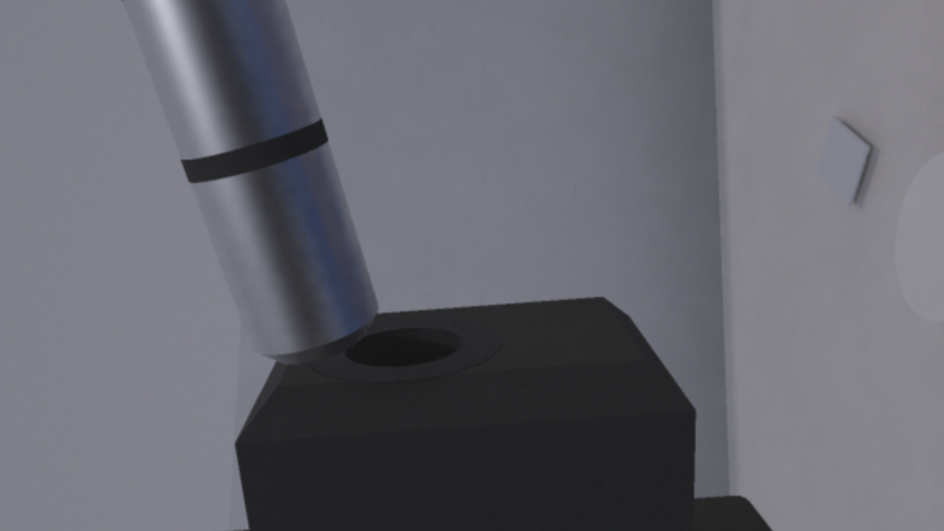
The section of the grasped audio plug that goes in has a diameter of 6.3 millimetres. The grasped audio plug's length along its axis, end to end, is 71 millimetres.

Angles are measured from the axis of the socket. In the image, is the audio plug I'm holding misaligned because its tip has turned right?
Yes
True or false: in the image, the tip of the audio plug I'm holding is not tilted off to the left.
True
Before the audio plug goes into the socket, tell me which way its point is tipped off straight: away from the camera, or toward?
Away
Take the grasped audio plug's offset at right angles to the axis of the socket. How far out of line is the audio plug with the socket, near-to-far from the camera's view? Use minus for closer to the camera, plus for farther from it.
-6.5 mm
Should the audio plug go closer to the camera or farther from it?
Farther
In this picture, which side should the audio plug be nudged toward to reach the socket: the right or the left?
It should be nudged toward the right.
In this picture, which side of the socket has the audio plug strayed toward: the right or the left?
It has strayed toward the left.
